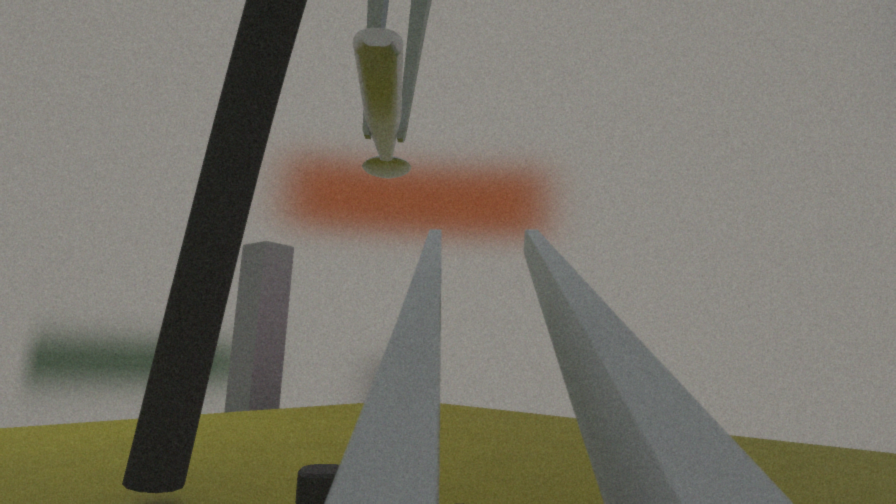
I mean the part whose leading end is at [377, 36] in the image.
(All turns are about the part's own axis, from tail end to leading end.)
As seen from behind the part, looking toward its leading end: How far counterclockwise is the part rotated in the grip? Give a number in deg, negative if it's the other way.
-6

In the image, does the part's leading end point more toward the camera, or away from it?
toward
